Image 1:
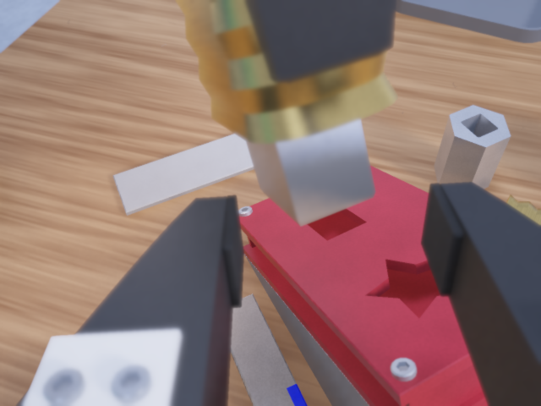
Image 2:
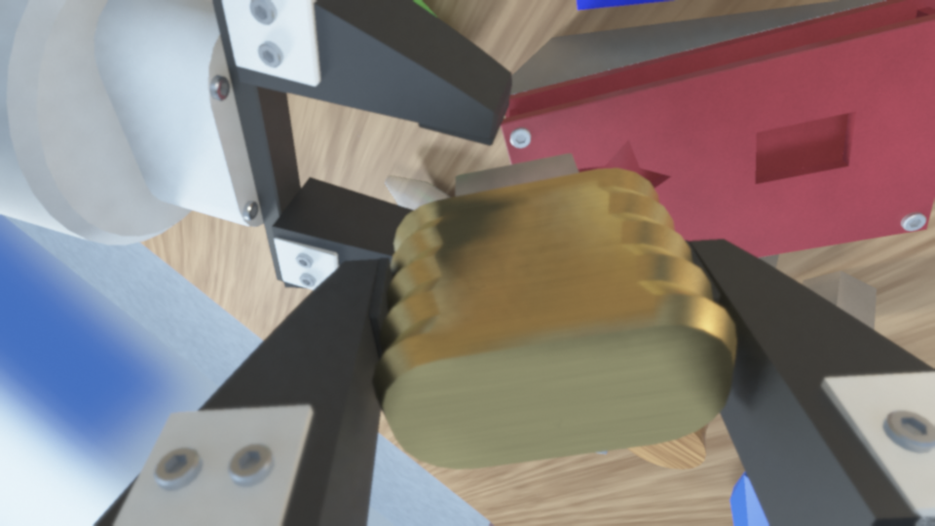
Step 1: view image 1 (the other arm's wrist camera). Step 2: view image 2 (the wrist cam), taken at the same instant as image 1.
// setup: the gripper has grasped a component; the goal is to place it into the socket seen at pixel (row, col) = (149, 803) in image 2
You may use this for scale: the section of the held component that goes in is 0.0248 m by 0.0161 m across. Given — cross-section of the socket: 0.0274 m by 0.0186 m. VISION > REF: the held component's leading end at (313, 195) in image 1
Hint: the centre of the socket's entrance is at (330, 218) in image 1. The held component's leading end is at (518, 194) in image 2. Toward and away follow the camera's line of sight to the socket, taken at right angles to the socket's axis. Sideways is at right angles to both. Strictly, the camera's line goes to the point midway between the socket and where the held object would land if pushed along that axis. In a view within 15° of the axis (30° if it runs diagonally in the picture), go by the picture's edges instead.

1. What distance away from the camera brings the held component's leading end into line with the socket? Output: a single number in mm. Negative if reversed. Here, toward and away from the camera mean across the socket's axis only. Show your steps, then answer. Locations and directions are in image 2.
Image 2: leading end at (518, 194), socket at (803, 149)
Image 1: leading end at (313, 195), socket at (330, 218)
Let g be the gap along the axis, d the offset away from image 2's camera, and s the offset to the right in image 2
s ≈ -65.4 mm
In image 2 it looks -28.4 mm out along the axis: 0.59 g + 0.78 d + 0.22 s = -28.4
In image 1 it looks 5.6 mm out along the axis: 0.87 g + 0.33 d + 0.37 s = 5.6
Solving: g = 57.6 mm, d = -61.5 mm
Final answer: 61.5

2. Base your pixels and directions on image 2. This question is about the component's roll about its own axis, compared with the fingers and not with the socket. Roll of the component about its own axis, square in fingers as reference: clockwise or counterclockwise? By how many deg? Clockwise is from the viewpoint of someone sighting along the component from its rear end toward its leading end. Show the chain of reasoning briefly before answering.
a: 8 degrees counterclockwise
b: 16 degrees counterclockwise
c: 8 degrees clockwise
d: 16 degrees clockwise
Across its leading end, its midline runs from (465, 204) to (571, 184)
Square in the fingers, that would run from (464, 198) to (571, 191)
So it's rolled about 8° counterclockwise
Final answer: a

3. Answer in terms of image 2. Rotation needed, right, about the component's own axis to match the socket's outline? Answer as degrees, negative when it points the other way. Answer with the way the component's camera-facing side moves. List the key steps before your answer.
Across its leading end, its midline runs from (465, 204) to (571, 184)
Matched to the socket, that would run from (466, 208) to (570, 181)
So it's rolled about 4° right
Final answer: -4

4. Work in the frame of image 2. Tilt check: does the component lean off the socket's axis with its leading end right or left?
left
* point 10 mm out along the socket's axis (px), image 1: (325, 198)
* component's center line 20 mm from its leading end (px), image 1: (289, 102)
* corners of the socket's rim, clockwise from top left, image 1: (296, 215), (333, 199), (367, 222), (327, 240)
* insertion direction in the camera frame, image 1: [0.24, 0.86, 0.44]
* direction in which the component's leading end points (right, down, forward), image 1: [0.26, 0.89, 0.36]
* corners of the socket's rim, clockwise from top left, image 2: (756, 132), (856, 111), (848, 166), (755, 184)
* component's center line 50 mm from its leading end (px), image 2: (548, 364)
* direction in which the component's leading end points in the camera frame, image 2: [-0.02, -0.60, 0.80]
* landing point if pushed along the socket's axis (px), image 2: (518, 97)
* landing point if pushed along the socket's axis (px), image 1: (358, 388)
